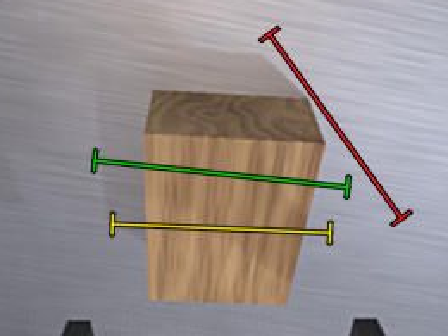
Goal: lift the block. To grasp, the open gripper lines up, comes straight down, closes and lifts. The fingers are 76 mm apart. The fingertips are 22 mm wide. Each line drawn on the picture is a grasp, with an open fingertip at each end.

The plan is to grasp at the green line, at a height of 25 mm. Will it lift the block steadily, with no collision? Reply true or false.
true
